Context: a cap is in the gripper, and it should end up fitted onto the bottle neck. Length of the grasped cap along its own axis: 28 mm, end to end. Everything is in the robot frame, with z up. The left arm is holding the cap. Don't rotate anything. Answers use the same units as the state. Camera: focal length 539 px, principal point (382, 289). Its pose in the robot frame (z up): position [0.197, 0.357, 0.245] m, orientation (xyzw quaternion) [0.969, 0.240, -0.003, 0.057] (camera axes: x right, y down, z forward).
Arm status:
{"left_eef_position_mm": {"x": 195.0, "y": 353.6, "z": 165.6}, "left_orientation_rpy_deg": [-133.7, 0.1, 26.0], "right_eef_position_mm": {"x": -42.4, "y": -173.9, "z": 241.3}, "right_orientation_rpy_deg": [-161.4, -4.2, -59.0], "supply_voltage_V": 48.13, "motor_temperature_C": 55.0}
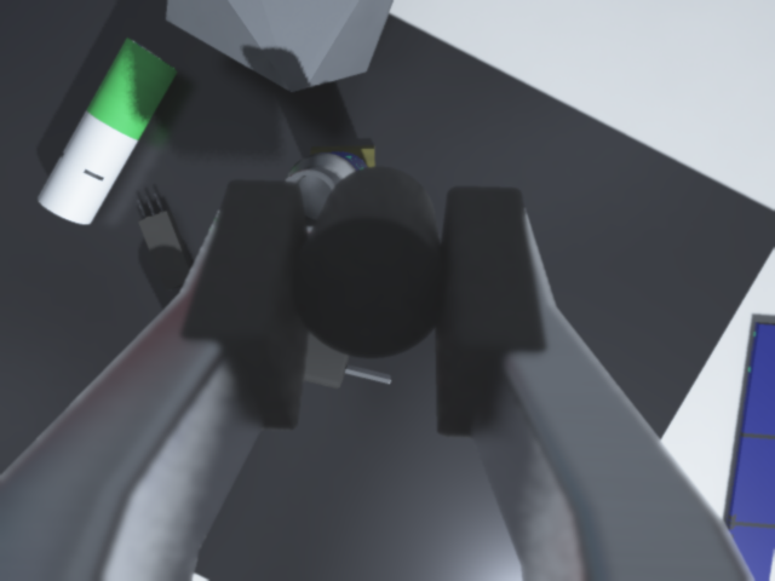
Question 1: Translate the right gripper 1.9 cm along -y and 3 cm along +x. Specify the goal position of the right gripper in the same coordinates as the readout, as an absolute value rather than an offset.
{"x": -12.4, "y": -192.9, "z": 241.3}
